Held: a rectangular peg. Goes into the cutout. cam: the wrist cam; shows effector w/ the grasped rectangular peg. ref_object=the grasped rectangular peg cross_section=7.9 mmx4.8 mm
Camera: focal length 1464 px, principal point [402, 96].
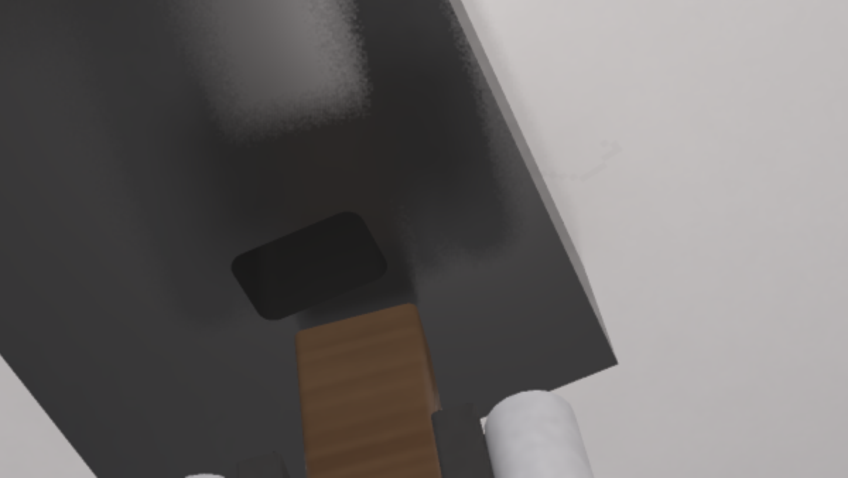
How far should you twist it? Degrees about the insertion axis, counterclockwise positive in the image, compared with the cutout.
+10
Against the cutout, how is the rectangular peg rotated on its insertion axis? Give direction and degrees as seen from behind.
Clockwise 10°
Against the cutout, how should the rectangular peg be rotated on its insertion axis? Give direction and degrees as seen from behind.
Anticlockwise 10°
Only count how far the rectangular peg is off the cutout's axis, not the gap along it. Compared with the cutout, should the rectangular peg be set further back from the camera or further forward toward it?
Further forward
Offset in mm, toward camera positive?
-4.2 mm
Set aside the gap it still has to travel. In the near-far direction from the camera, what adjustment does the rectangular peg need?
Move it nearer the camera.
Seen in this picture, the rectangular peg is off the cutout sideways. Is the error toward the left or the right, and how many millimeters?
Toward the right, 2.7 mm
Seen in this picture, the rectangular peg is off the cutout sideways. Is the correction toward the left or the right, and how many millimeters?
Toward the left, 2.7 mm
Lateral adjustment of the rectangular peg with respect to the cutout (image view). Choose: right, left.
Left
